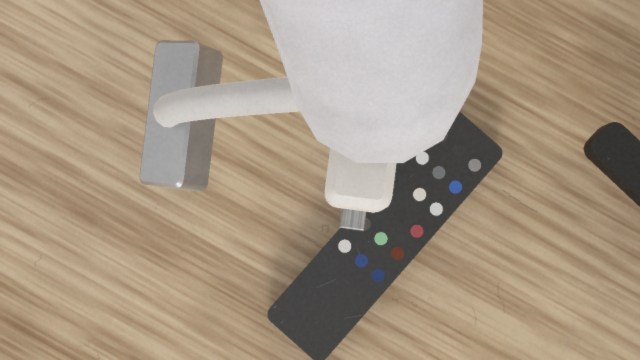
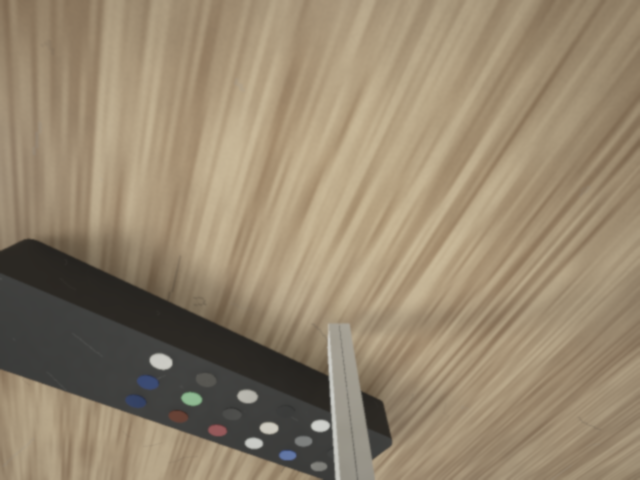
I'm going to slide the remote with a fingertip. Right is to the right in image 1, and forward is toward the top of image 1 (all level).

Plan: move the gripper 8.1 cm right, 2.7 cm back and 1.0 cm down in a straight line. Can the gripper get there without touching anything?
No.
